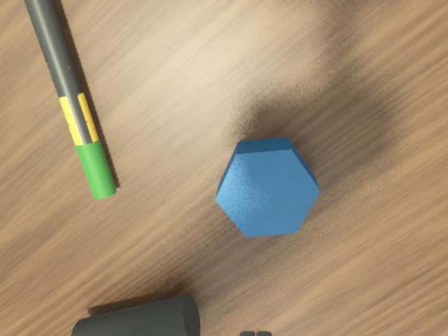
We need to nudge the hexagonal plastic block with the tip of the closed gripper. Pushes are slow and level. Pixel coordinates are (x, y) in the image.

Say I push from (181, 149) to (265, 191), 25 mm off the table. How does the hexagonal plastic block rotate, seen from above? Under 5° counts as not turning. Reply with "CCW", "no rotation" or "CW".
no rotation

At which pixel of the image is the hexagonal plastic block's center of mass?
(267, 186)

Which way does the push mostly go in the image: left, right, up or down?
right
